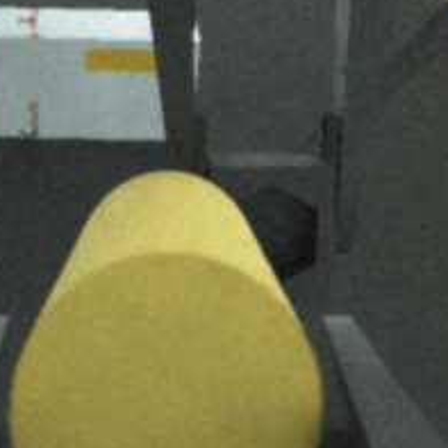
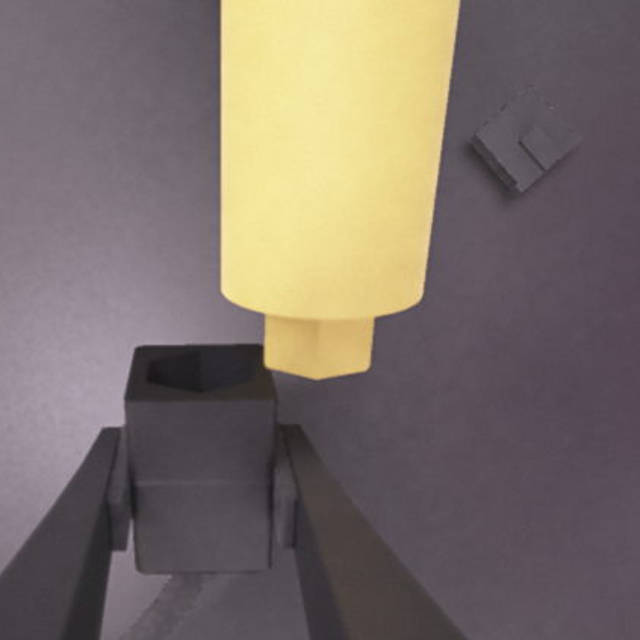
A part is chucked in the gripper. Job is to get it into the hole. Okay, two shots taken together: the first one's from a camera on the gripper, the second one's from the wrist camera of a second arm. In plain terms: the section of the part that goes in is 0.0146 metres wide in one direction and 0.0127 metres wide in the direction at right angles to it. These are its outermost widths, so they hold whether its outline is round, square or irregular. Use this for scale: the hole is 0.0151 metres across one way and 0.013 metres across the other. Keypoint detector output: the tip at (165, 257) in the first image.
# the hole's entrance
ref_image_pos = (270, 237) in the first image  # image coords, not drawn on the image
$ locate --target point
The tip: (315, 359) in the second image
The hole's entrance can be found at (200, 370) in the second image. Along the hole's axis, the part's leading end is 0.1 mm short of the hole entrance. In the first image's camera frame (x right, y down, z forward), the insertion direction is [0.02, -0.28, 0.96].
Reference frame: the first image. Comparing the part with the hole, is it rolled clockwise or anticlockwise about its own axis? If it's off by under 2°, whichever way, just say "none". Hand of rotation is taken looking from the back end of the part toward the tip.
clockwise
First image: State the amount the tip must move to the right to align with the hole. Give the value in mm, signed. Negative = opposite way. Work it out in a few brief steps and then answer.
Tip at (165, 257), hole at (270, 237)
Gap along the axis ≈ 0.1 mm
Pushed straight in, it lands at (165, 257)
Its miss has a component of 104.6 px to the left
Scale that way ≈ 7.15 px/mm
Offset = 104.6 / 7.15 = 14.6 mm
Answer: 14.6
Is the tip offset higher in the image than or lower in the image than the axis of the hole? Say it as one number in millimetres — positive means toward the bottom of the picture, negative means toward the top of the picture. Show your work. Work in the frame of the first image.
Tip at (165, 257), hole at (270, 237)
Gap along the axis ≈ 0.1 mm
Pushed straight in, it lands at (165, 257)
Its miss has a component of 20.4 px toward the bottom of the picture
Scale that way ≈ 7.11 px/mm
Offset = 20.4 / 7.11 = 2.9 mm
Answer: 2.9
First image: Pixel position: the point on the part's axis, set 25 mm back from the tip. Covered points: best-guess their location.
(165, 292)
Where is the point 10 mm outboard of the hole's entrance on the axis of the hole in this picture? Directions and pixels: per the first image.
(277, 248)
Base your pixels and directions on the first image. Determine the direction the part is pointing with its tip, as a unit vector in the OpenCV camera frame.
[0.02, -0.28, 0.96]
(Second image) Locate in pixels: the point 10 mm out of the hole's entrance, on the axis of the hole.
(198, 289)
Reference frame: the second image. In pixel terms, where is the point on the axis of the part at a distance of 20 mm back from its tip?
(326, 192)
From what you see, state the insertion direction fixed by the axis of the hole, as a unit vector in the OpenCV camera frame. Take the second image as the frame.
[0.01, 0.89, 0.46]
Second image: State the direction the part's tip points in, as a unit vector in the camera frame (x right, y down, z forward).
[0.01, 0.89, 0.46]
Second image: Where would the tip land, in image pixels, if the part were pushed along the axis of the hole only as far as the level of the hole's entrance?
(315, 360)
